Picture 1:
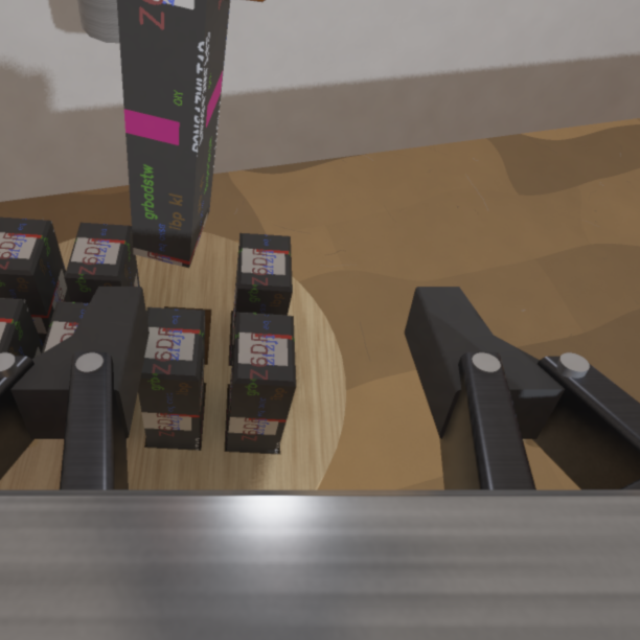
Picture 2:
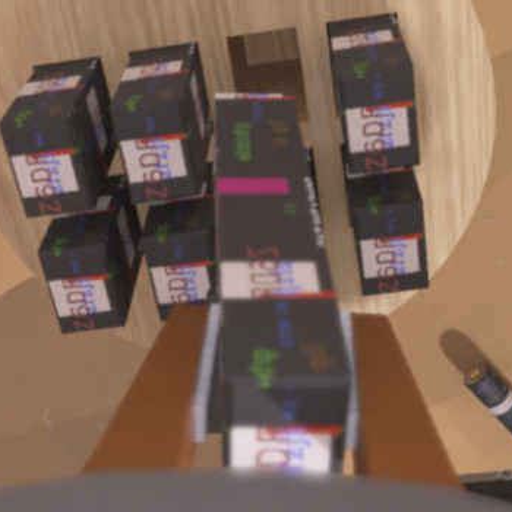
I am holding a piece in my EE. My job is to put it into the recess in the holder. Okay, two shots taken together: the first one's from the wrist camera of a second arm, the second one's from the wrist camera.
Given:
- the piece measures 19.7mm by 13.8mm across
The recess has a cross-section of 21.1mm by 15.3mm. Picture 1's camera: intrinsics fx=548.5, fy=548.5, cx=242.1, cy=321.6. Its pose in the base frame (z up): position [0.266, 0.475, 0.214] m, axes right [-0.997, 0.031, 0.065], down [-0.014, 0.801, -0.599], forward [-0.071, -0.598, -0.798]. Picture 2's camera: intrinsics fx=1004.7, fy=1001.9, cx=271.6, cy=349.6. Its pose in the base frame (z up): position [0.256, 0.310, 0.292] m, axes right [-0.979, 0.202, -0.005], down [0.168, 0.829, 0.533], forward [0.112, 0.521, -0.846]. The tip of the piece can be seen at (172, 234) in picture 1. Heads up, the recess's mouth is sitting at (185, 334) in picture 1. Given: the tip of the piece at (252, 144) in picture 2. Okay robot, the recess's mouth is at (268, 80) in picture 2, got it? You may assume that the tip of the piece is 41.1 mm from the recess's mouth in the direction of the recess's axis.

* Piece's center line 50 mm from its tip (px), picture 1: (177, 40)
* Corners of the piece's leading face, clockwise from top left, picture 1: (160, 204), (205, 215), (186, 267), (138, 255)
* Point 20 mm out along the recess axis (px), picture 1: (184, 293)
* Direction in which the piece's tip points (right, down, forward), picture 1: [-0.12, 0.55, 0.83]
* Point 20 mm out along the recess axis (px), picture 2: (267, 110)
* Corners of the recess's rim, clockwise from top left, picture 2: (225, 37), (296, 26), (309, 121), (241, 131)
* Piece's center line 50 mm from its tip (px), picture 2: (267, 284)
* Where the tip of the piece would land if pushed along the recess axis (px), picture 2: (256, 76)
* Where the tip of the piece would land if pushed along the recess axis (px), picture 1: (177, 330)
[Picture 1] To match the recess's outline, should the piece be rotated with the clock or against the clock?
against
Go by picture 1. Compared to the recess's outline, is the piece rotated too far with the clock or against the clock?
with
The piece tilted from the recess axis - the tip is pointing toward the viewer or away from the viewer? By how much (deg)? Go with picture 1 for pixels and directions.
Away, 3 degrees
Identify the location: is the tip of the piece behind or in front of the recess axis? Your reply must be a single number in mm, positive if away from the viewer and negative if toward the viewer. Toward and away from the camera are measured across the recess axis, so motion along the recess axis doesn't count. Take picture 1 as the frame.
1.5
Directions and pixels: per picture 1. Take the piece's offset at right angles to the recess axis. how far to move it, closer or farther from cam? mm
closer, 1.5 mm
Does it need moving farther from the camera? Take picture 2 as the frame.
Yes.
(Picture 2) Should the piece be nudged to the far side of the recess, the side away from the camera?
Yes
